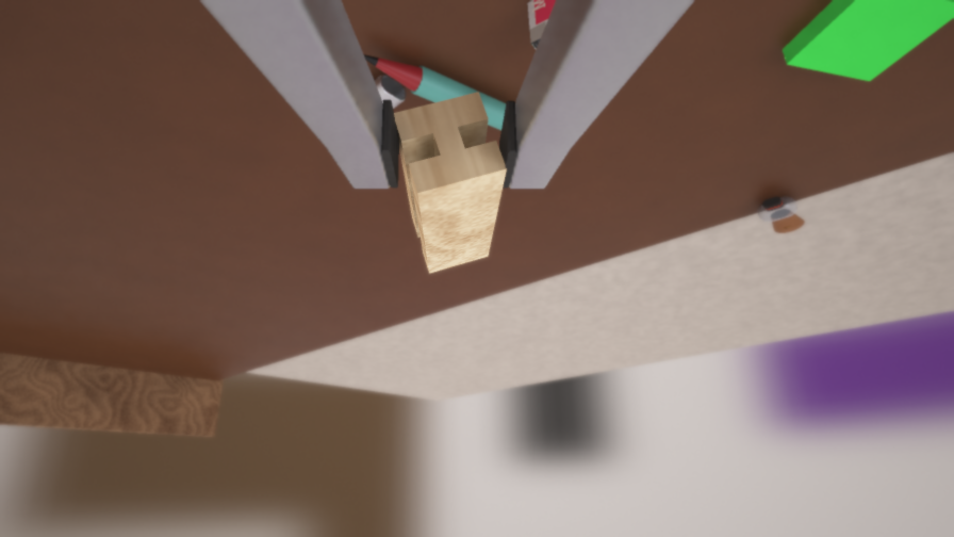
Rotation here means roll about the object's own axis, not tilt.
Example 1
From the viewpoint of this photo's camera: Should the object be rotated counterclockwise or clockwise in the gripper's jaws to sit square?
clockwise

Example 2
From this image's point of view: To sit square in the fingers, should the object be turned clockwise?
yes

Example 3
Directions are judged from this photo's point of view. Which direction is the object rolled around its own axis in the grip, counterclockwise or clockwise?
counterclockwise

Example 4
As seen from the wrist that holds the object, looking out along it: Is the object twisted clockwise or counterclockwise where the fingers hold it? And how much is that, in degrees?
17° counterclockwise
